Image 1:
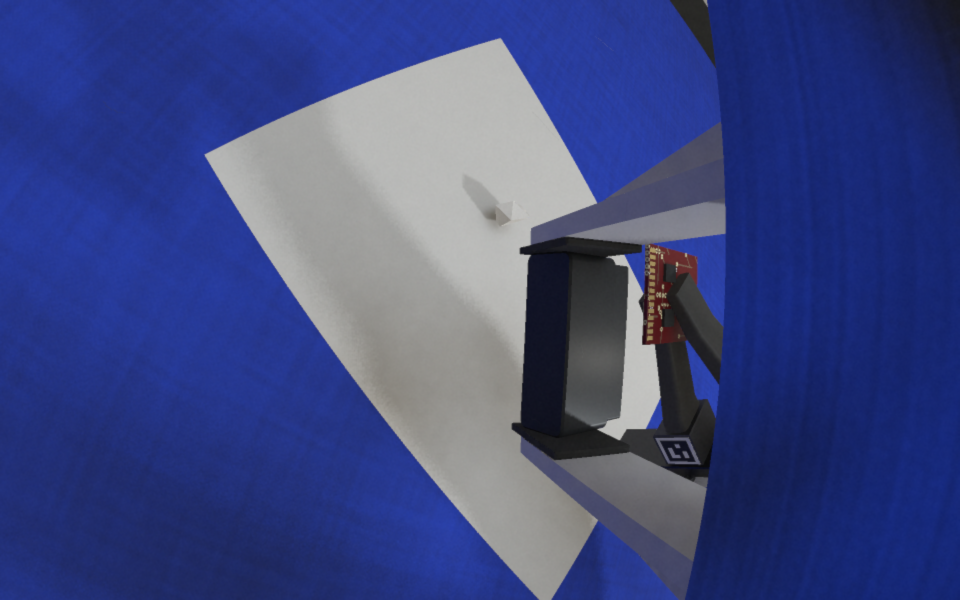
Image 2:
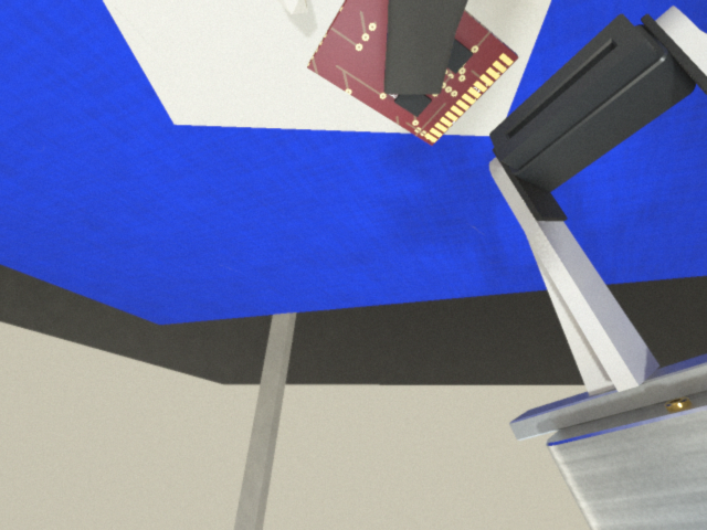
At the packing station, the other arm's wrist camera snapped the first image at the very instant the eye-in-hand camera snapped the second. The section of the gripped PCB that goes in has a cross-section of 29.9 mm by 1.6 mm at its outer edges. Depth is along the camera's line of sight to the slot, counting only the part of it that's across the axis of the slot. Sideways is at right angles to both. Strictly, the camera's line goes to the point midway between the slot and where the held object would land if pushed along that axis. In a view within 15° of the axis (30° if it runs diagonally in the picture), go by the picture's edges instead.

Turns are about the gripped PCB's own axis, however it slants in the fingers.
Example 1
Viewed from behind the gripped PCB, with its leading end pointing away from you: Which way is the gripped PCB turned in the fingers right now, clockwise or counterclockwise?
counterclockwise
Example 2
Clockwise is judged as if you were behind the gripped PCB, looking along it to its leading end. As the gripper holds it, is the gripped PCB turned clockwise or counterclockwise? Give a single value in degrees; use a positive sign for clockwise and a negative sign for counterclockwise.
-11
